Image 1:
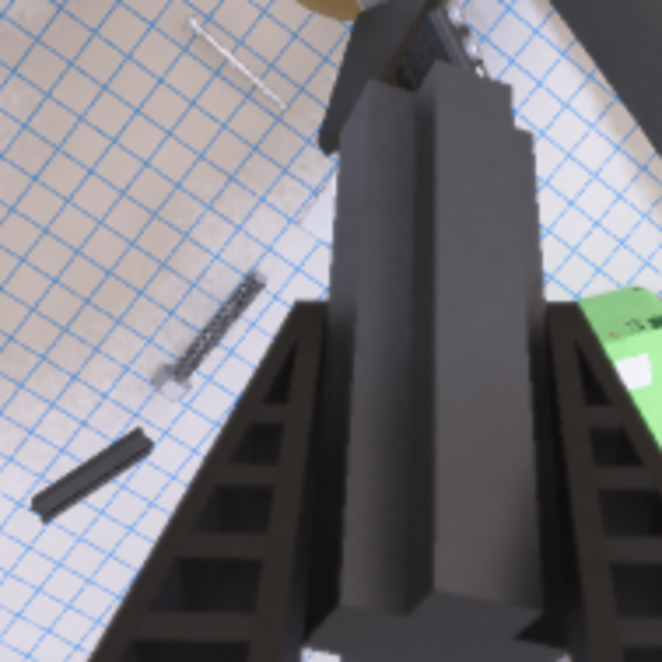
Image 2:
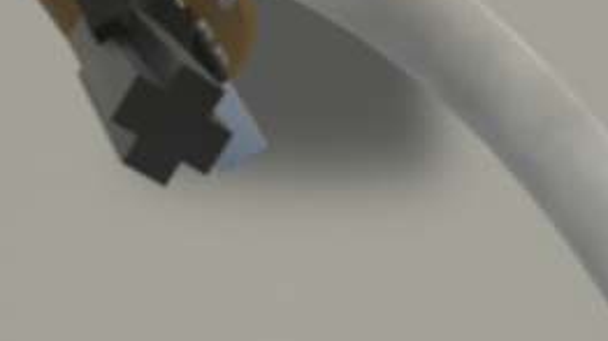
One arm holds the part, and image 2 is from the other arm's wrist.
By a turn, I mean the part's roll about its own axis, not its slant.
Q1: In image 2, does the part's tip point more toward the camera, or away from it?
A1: toward

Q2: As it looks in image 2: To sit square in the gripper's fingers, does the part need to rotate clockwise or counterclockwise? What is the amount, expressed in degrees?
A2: 24.2° clockwise

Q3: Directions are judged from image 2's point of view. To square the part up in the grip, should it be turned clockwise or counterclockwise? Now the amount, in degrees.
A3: 24.2° clockwise

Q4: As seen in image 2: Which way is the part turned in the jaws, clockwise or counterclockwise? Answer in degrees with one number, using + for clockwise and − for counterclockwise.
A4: -24.2
